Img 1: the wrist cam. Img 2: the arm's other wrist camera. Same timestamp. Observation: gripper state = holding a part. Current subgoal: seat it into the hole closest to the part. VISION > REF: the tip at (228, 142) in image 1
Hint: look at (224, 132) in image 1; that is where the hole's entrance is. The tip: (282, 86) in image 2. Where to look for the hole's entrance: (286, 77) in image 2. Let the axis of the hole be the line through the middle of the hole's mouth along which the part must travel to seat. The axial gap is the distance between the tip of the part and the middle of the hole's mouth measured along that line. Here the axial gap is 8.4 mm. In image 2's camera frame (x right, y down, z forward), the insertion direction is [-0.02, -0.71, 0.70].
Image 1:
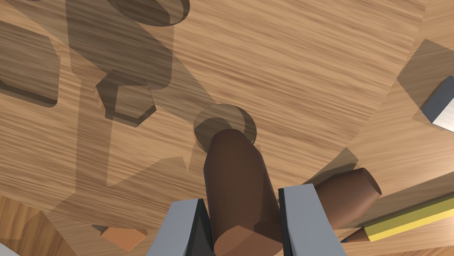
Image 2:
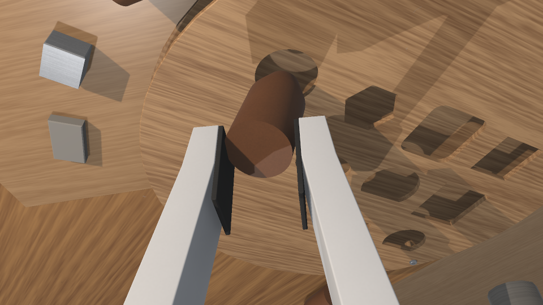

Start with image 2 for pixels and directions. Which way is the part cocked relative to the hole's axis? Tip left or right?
right

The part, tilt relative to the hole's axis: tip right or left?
right

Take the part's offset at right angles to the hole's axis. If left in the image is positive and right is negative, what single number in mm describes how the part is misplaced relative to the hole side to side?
+2.5 mm

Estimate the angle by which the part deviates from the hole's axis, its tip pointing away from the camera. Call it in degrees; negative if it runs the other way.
11
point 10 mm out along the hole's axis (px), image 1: (222, 144)
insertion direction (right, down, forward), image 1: [0.08, -0.52, 0.85]
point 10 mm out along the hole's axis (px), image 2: (287, 89)
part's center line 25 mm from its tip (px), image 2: (272, 113)
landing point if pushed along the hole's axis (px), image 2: (281, 76)
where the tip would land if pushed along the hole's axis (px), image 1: (229, 132)

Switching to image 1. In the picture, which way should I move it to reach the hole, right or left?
left

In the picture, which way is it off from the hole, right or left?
right
